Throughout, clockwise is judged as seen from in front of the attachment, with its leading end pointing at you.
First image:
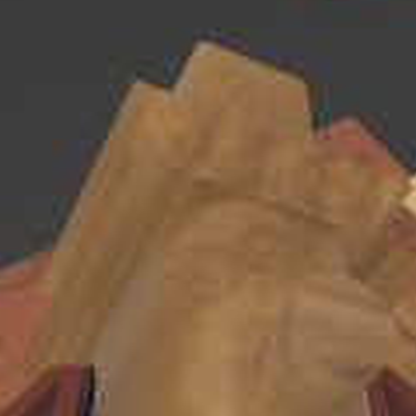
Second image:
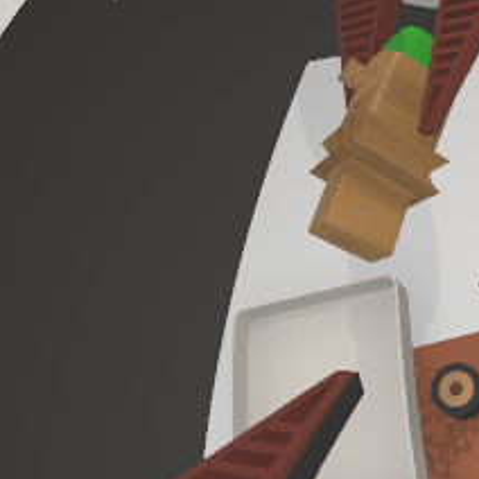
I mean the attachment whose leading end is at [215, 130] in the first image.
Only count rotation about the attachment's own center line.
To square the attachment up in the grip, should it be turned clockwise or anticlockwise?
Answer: clockwise
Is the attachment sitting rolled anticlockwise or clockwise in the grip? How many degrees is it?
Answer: 25 degrees anticlockwise
